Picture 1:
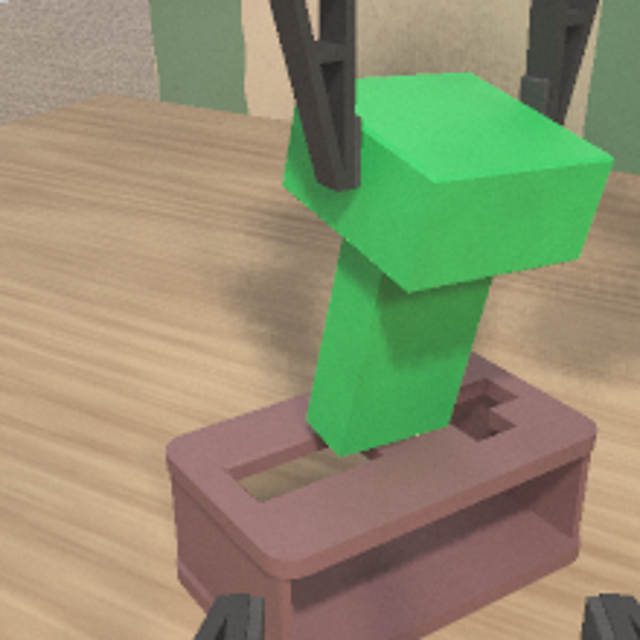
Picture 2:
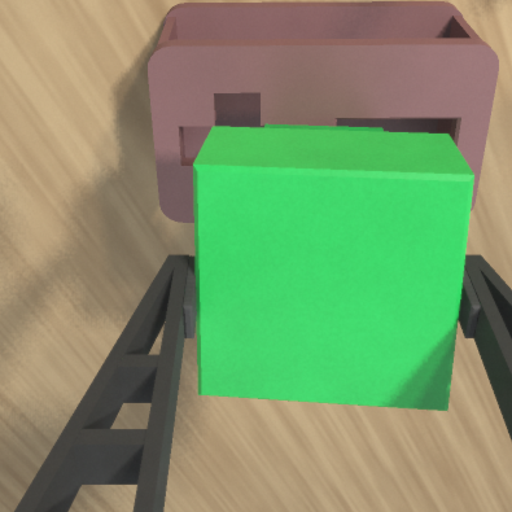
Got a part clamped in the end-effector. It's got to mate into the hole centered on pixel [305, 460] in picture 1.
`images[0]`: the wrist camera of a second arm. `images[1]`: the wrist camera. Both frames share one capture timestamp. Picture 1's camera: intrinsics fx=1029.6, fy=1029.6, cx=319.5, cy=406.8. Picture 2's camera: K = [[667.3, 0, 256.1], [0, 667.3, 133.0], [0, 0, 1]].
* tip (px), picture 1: (378, 423)
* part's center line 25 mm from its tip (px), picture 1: (396, 349)
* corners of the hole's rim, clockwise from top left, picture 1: (225, 467), (345, 424), (384, 453), (261, 500)
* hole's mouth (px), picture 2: (395, 145)
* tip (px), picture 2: (322, 150)
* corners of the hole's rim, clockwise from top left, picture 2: (337, 120), (458, 120), (450, 169), (334, 169)
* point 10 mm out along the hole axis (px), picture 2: (400, 160)
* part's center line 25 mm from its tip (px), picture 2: (323, 178)
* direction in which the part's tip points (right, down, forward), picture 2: [0.09, -0.30, 0.95]
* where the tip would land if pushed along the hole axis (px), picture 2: (321, 145)
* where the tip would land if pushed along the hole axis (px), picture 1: (377, 433)
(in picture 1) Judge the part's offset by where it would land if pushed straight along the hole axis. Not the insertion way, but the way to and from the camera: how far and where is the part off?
13.9 mm too far from the camera
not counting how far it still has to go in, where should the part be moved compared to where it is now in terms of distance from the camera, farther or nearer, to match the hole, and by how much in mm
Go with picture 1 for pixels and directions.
nearer, 13.9 mm
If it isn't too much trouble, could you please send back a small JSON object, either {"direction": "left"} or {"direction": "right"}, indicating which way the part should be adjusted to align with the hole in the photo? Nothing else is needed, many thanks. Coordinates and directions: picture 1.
{"direction": "left"}
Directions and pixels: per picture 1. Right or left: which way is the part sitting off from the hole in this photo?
right
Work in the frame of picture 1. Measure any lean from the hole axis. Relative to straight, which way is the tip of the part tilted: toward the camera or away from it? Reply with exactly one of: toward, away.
away
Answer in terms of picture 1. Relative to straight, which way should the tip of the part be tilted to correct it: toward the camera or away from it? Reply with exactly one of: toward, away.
toward
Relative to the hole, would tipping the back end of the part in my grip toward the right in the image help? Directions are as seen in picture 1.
No
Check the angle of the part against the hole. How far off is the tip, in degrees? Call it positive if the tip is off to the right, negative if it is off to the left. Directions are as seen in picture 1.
-10.1°
